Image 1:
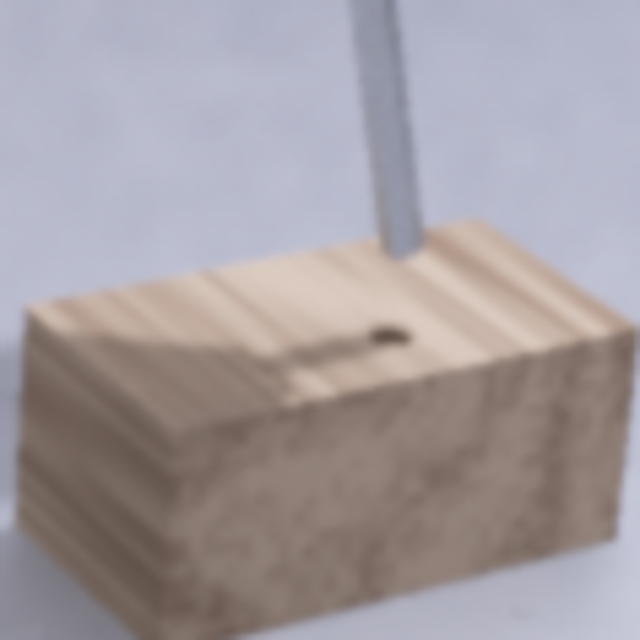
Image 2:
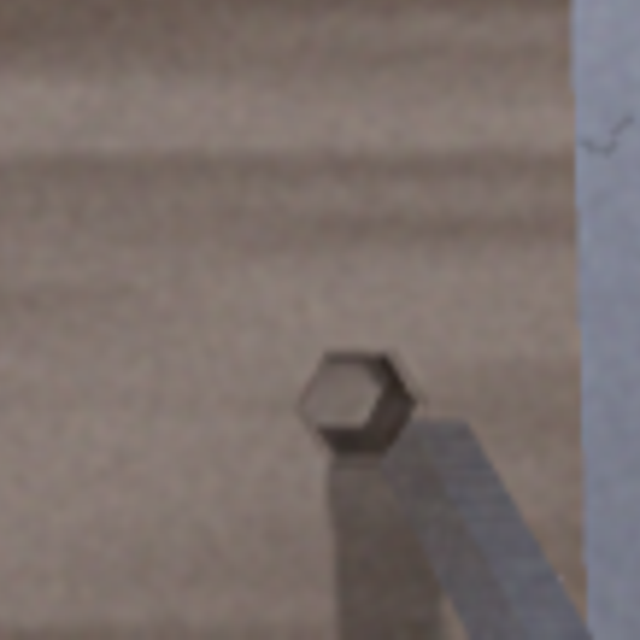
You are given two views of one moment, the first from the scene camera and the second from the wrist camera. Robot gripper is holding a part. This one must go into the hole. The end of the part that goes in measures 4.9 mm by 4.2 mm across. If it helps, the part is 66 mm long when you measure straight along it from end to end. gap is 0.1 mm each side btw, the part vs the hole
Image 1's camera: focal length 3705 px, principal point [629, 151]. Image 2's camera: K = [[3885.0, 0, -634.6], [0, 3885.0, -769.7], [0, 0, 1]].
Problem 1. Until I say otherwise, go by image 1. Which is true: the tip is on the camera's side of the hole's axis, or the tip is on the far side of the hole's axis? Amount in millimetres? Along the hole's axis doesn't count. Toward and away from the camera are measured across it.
Camera's side, 0.4 mm
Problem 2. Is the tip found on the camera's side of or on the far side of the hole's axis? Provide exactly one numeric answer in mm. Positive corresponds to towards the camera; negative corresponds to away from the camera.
+0.4
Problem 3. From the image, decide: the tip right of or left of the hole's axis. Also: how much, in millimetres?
Right, 0.6 mm
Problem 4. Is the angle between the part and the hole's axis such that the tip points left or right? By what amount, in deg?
Right, 10 deg
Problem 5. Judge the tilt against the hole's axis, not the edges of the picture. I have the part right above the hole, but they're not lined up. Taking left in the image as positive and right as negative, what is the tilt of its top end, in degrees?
10°
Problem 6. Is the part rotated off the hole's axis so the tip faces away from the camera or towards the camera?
Away
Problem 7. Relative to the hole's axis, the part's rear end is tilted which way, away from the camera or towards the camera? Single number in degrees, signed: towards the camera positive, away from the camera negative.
+9
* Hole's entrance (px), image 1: [390, 334]
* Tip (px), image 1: [403, 250]
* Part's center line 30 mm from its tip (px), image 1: [372, 6]
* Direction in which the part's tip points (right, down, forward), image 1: [0.07, 0.85, 0.52]
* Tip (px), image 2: [433, 461]
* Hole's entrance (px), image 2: [363, 408]
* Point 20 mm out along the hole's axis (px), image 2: [476, 530]
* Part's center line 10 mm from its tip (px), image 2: [500, 582]
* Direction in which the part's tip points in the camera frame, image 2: [0.00, -0.18, 0.98]
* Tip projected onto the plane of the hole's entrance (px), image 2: [377, 403]
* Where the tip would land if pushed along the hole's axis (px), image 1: [395, 336]
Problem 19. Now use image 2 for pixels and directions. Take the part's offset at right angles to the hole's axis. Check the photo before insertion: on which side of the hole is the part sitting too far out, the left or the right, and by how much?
The right, 0.7 mm
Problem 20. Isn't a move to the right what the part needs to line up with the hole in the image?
No
